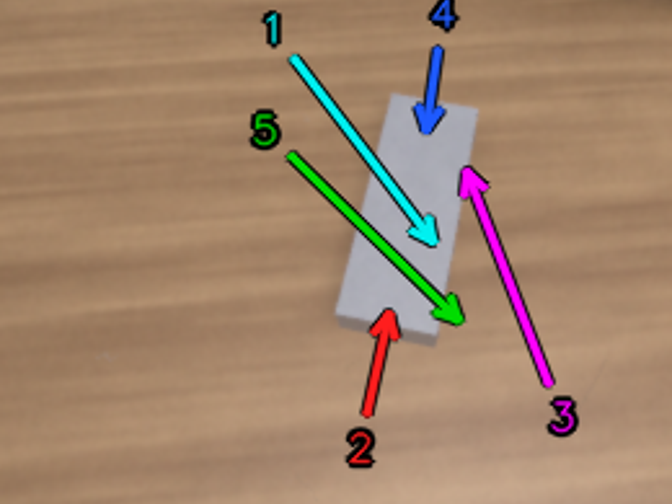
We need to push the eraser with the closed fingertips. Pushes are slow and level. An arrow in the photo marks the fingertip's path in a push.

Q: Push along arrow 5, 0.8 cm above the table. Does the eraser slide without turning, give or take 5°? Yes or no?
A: No
